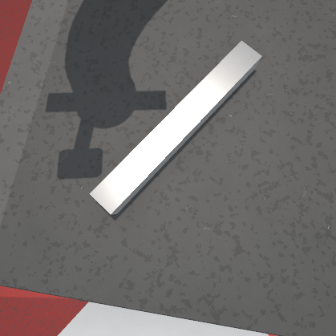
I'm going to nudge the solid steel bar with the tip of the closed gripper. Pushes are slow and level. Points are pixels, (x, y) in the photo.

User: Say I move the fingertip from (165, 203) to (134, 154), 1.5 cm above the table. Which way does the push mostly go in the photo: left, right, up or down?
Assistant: up

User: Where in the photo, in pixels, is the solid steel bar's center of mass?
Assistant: (181, 124)

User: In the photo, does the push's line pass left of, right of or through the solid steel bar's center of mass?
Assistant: Left of it

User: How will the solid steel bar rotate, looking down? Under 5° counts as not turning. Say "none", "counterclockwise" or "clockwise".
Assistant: clockwise
